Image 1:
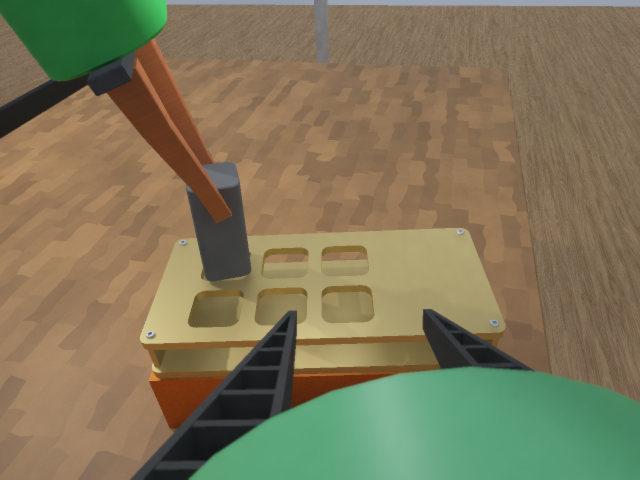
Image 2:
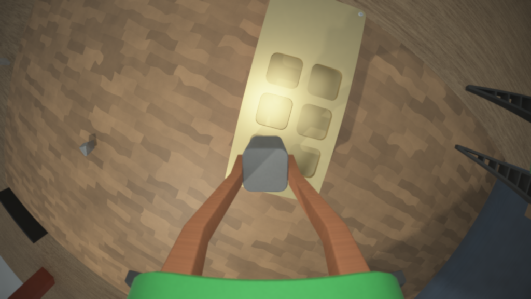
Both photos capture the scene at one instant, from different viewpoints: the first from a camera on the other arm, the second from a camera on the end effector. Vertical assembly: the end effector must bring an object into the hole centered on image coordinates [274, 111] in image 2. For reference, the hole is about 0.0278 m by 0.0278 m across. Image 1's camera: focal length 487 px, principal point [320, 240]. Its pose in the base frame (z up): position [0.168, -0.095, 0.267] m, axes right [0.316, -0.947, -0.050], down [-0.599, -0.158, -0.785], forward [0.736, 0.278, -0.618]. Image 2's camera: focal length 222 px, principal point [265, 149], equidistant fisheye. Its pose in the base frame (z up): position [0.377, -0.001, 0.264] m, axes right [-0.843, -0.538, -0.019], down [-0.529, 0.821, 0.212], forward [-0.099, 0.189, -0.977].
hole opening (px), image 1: [285, 262]
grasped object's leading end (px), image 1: [227, 264]
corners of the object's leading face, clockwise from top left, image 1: [204, 254], [246, 248], [251, 274], [206, 282]
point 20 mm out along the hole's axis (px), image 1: [282, 236]
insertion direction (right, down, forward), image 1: [0.05, 0.78, 0.62]
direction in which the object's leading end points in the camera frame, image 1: [0.02, 0.79, 0.61]
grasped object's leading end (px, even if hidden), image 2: [266, 151]
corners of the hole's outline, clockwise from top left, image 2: [262, 91], [294, 99], [285, 131], [254, 123]
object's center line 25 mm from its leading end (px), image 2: [266, 157]
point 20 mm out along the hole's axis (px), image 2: [274, 112]
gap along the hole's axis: 2.0 mm
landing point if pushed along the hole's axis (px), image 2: [266, 150]
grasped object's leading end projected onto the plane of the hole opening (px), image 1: [227, 267]

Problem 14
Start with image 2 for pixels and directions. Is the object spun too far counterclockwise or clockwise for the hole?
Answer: Counterclockwise

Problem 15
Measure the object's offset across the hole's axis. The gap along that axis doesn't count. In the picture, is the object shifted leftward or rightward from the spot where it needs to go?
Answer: It's shifted leftward.

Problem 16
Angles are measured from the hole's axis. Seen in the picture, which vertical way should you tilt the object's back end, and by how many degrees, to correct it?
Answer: Down, 2°

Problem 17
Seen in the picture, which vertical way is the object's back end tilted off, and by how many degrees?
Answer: Up, 2°

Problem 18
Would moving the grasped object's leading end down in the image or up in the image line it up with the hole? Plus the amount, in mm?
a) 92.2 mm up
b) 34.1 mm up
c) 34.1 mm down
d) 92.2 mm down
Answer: b

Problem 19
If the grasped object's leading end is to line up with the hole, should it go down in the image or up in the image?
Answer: up

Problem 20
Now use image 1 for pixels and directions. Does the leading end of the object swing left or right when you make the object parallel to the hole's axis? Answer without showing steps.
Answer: right
